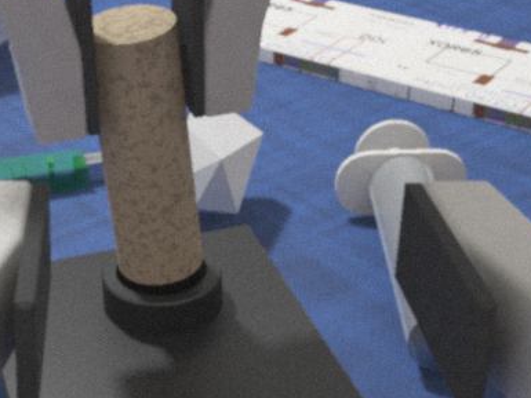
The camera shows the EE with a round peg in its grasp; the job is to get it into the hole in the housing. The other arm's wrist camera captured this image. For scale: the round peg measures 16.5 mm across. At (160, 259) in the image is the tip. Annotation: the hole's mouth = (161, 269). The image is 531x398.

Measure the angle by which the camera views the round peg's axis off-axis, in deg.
56°

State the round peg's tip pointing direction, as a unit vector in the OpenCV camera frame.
[0.14, 0.83, 0.54]

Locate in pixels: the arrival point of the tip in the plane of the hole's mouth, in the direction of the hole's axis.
(161, 269)

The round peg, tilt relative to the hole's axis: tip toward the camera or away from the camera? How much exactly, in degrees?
Away, 1°

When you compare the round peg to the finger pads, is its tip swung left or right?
Right

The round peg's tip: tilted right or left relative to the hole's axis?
Right

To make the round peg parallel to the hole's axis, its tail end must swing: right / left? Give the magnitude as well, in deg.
Right, 4°

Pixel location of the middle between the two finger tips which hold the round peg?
(138, 109)

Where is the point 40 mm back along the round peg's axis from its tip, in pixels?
(135, 75)

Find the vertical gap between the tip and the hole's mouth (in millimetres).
2.3 mm
